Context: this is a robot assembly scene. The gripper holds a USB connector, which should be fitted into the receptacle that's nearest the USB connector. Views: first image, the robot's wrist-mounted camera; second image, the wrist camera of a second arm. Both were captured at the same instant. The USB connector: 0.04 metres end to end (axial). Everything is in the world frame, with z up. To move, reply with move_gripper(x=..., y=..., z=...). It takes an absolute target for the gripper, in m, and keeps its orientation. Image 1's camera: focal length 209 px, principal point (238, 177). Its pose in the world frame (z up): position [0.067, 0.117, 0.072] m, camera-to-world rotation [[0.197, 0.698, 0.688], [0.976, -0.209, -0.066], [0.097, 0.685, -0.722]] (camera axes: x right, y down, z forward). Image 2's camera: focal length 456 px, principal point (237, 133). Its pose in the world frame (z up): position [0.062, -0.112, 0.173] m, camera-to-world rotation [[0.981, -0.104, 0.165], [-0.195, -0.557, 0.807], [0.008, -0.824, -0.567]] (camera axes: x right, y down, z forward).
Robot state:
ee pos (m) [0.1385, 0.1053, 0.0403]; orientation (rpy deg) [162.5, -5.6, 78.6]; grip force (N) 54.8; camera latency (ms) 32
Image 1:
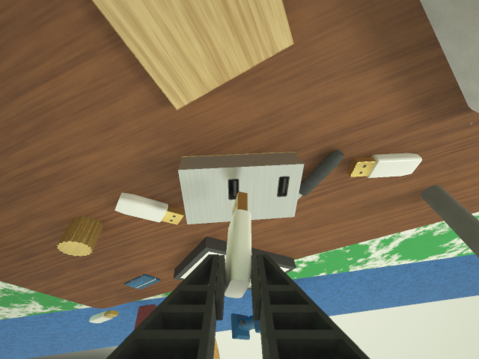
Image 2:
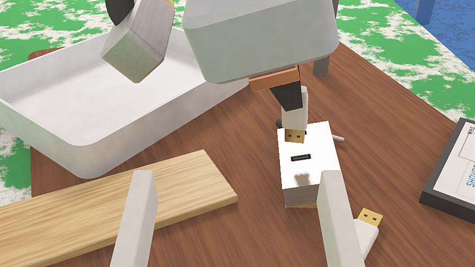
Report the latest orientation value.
[162.5, -5.6, 78.6]

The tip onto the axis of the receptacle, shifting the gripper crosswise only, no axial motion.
move_gripper(x=0.1400, y=0.1029, z=0.0407)

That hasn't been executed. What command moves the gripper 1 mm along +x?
move_gripper(x=0.1395, y=0.1053, z=0.0403)
